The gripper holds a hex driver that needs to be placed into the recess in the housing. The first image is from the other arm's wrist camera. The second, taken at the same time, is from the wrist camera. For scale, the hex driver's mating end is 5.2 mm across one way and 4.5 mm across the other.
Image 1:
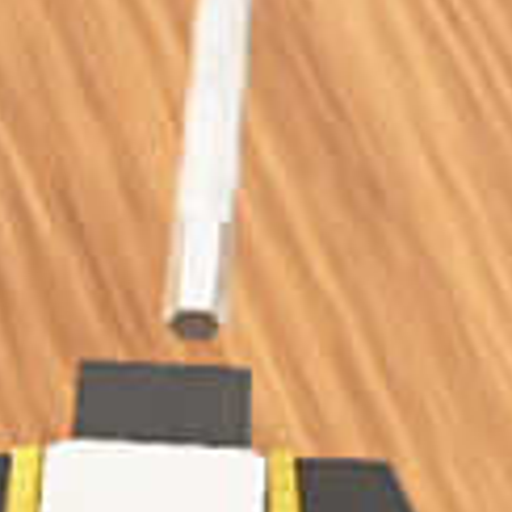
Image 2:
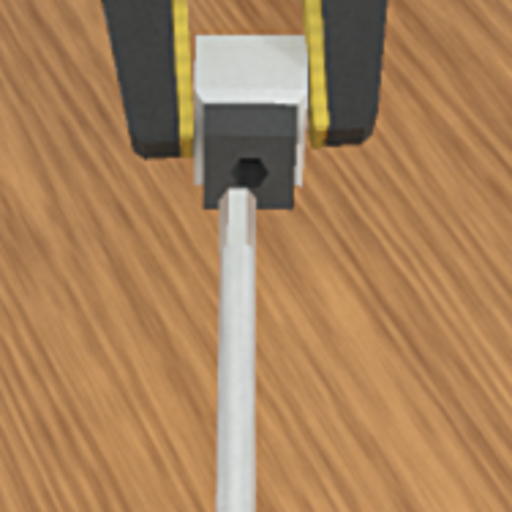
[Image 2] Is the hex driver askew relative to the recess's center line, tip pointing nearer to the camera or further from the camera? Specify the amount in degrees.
nearer, 14°
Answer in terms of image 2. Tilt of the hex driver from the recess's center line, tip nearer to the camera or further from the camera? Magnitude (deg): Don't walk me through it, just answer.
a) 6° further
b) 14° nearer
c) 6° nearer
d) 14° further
b
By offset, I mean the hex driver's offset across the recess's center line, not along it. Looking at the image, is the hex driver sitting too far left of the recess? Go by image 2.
Yes
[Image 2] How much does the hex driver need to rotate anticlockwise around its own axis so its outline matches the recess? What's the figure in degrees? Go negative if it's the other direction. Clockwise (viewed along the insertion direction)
-3
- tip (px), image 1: (194, 325)
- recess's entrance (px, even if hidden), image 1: (168, 395)
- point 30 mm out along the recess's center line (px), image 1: (195, 76)
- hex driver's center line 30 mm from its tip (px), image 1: (218, 72)
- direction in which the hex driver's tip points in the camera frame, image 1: [-0.08, 0.77, -0.64]
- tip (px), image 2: (238, 198)
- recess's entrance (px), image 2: (249, 173)
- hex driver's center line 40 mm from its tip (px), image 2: (236, 440)
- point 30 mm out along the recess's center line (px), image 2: (249, 306)
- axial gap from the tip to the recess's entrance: 0.0063 m
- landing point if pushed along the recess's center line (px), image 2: (238, 172)
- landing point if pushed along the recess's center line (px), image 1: (188, 395)
